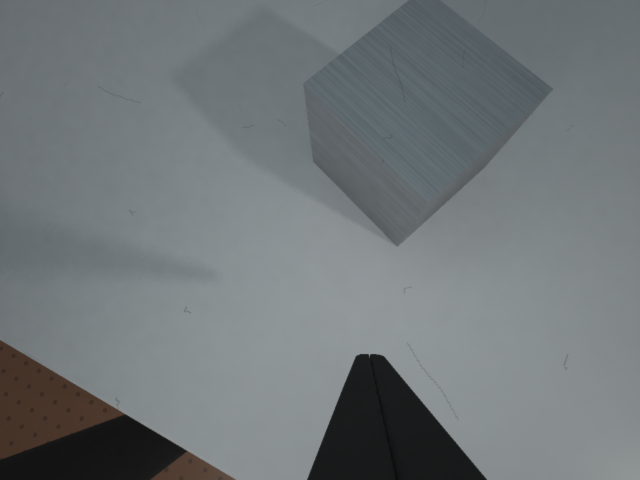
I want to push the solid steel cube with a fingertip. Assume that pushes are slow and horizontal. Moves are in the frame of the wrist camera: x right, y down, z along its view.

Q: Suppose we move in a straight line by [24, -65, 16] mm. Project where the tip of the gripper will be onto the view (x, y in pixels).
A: [434, 149]

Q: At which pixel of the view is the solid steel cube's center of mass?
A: [409, 132]

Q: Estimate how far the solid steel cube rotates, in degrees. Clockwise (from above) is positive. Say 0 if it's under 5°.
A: -10

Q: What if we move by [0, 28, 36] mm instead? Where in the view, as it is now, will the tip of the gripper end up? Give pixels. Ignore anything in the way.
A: [357, 401]

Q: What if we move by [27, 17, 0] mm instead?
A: [463, 417]

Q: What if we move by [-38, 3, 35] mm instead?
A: [258, 338]

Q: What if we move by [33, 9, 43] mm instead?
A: [436, 347]
